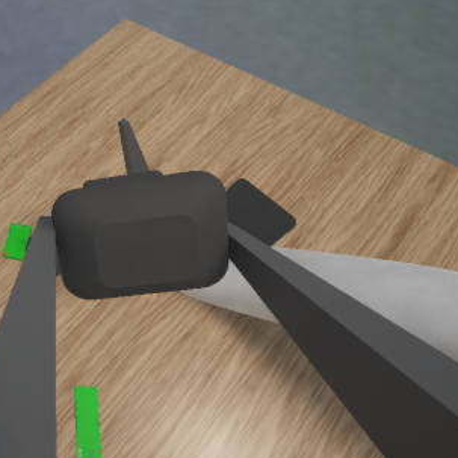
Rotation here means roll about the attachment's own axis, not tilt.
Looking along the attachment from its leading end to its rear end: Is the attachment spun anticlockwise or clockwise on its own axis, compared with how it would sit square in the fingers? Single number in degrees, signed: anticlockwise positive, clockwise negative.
-10.6

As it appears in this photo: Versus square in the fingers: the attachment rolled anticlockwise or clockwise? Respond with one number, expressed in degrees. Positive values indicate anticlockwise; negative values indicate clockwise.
10.6

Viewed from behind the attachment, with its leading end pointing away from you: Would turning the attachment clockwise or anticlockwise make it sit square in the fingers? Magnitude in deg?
clockwise, 10.6°

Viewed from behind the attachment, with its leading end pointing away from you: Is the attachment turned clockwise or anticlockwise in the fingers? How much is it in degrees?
anticlockwise, 10.6°
